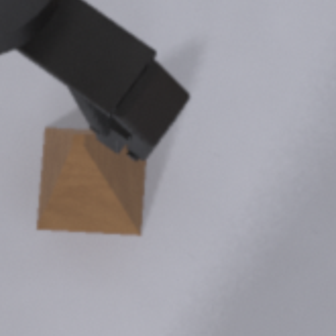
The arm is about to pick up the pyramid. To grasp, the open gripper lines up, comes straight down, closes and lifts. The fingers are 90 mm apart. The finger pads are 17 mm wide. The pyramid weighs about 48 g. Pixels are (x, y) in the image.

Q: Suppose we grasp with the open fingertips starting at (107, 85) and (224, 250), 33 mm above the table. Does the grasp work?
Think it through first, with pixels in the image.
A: Way in: clear.
The fingers overlap it by 8 mm from their tips.
They only catch its edge, so the first finger pushes it aside.
Answer: No.
